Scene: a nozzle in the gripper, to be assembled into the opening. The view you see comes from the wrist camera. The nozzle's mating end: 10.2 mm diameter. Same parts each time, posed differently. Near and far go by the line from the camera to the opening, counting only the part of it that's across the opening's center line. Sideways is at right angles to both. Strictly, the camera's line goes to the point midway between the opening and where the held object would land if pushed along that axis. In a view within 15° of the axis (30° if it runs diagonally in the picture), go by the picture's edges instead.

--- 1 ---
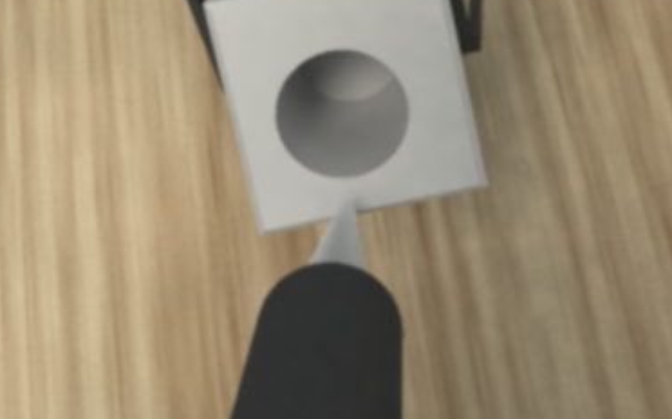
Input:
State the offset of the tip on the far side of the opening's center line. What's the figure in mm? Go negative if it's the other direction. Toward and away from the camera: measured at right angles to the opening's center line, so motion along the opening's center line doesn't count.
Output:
+12
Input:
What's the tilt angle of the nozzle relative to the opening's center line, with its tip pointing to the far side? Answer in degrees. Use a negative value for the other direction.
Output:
+2
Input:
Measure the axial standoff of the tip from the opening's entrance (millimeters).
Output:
3 mm

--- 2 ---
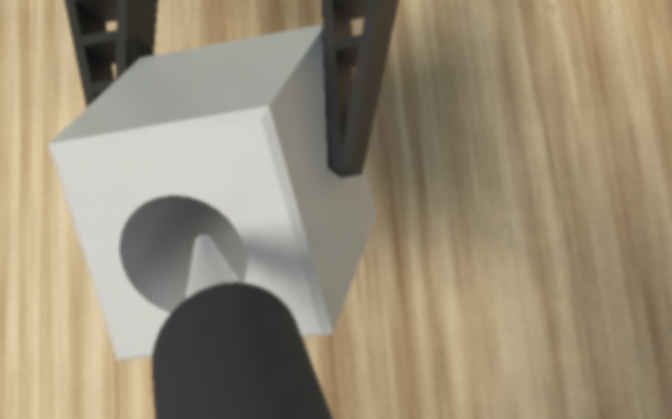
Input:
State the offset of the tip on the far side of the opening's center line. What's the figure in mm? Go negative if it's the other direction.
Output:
-5
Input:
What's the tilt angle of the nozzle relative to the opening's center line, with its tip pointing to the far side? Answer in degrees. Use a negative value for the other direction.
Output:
+22
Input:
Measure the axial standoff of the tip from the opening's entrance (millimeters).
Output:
2 mm

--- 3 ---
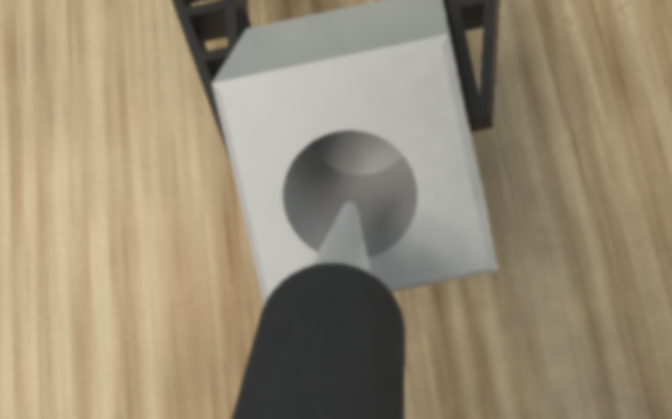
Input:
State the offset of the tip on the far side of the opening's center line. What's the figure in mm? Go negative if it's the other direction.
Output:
+2
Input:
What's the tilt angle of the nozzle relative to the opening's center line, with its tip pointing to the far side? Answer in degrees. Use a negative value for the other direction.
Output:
0
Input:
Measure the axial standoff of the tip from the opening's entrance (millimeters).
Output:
0 mm
